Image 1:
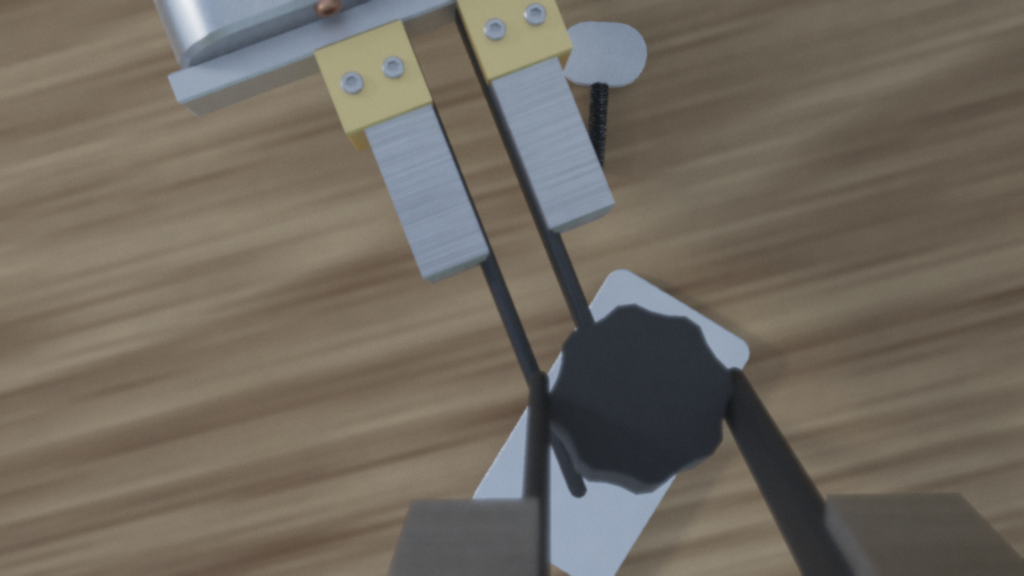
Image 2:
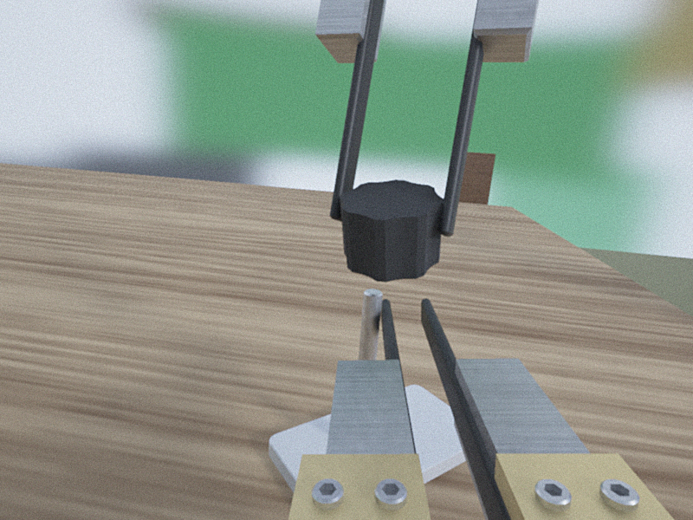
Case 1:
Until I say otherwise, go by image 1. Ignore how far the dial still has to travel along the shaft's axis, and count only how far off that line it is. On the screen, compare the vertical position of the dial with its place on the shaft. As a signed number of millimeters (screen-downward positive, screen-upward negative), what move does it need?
+3 mm
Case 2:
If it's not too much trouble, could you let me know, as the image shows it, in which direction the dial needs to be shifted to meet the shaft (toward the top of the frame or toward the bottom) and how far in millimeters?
Toward the bottom of the frame, 3 mm
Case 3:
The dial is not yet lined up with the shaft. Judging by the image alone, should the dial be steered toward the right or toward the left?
Toward the right
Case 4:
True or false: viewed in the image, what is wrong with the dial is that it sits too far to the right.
False
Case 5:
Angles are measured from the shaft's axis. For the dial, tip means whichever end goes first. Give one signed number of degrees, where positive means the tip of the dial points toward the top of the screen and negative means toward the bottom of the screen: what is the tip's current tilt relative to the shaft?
-17
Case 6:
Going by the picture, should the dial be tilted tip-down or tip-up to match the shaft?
tip-up
